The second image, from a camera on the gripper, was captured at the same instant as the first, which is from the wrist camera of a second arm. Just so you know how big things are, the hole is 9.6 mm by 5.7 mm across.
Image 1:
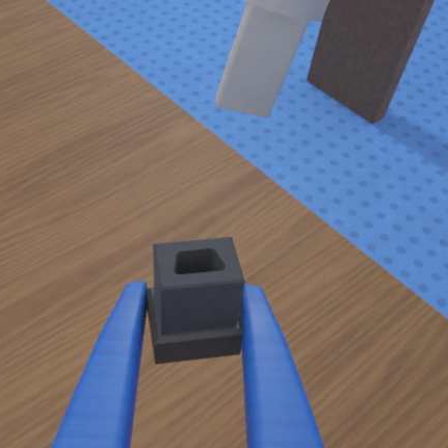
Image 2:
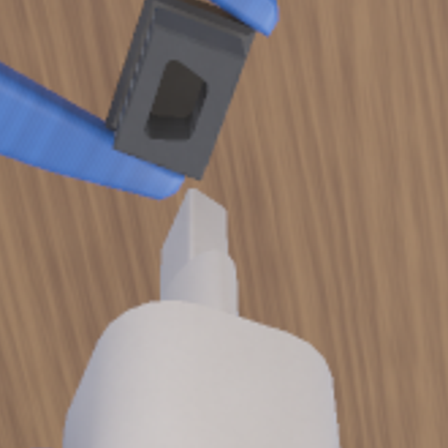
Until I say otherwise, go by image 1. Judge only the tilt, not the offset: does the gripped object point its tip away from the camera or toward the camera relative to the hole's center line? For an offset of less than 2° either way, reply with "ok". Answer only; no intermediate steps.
Toward
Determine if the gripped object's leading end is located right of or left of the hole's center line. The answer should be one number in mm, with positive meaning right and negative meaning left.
+4.0
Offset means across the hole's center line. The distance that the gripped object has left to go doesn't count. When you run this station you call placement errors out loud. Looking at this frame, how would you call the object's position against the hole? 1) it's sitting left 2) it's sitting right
2
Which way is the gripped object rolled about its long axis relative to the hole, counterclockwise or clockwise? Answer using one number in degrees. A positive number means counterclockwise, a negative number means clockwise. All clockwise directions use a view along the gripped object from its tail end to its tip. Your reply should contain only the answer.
-1
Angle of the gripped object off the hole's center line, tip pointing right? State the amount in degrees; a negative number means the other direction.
-14
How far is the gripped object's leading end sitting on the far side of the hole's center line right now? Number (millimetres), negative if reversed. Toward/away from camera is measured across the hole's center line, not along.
+5.3
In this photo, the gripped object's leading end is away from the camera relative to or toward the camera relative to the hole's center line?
Away
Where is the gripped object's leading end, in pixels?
[239, 105]
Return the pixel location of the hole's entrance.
[197, 261]
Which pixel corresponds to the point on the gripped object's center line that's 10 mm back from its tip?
[266, 33]
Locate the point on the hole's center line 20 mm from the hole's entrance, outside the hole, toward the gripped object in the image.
[205, 172]
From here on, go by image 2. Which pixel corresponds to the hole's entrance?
[177, 105]
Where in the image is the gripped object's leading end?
[195, 226]
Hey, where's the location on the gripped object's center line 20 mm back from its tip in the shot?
[196, 348]
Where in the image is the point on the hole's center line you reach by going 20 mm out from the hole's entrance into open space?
[175, 144]
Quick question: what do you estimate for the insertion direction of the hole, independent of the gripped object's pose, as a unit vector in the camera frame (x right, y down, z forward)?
[0.00, -0.47, 0.88]
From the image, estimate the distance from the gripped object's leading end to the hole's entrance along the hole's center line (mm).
28.3
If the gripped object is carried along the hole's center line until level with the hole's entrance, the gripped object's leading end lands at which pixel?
[194, 158]
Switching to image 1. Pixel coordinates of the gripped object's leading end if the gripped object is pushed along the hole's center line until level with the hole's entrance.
[221, 242]
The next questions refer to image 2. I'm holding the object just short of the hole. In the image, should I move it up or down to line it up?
up
